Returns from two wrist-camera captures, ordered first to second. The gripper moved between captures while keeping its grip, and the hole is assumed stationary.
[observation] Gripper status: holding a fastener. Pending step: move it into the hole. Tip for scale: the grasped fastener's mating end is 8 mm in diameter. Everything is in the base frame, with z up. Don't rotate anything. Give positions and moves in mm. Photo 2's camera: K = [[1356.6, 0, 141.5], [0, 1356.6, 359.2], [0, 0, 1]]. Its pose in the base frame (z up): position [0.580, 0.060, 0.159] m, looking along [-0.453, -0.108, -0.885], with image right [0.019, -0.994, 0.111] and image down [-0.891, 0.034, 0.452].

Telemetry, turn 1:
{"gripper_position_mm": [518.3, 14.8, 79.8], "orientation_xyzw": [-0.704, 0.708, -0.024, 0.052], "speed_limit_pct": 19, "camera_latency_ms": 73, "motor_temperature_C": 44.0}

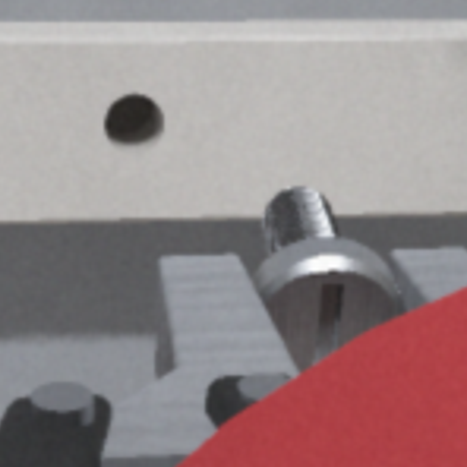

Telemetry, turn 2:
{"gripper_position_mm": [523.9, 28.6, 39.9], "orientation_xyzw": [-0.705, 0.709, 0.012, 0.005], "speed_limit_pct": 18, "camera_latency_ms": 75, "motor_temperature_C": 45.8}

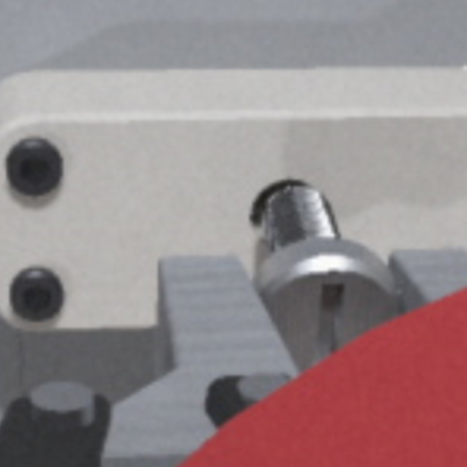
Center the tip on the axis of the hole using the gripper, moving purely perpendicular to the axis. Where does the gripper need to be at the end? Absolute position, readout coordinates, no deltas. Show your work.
Now at [523.9, 28.6, 39.9]
Move by [-0.7, 0.5, 0.0]
x: 523.9 - 0.7 = 523.2
y: 28.6 + 0.5 = 29.1
z: 39.9 + 0.0 = 39.9
Answer: [523.2, 29.1, 39.9]
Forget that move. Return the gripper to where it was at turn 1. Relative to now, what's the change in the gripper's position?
[-5.6, -13.8, 39.9]
